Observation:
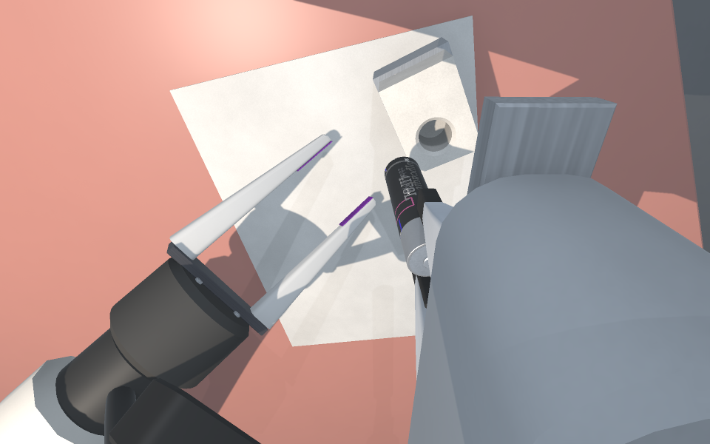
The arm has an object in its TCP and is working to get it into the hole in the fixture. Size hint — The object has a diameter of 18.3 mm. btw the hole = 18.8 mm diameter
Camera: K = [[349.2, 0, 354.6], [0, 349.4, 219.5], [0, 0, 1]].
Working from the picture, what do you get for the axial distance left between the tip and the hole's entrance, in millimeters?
27.8 mm
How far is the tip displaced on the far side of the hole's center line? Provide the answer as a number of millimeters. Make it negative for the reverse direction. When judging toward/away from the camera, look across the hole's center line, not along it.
3.5
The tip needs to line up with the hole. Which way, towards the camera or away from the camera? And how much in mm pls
towards, 3.5 mm
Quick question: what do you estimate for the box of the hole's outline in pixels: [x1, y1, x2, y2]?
[418, 120, 452, 152]
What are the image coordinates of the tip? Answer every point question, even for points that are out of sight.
(401, 172)
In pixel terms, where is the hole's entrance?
(435, 137)
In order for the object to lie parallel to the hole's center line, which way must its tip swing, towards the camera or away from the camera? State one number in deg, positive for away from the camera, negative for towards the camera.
8
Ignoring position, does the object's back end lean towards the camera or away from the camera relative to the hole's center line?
away
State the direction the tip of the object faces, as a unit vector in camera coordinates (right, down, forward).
[-0.06, -0.62, 0.78]
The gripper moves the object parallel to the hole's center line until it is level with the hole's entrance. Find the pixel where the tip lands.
(400, 152)
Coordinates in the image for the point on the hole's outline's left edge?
(419, 141)
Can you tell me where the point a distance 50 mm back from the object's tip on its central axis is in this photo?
(422, 234)
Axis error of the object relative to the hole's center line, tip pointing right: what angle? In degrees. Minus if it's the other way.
-6
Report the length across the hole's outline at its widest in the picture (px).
35 px
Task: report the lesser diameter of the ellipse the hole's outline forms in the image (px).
31 px
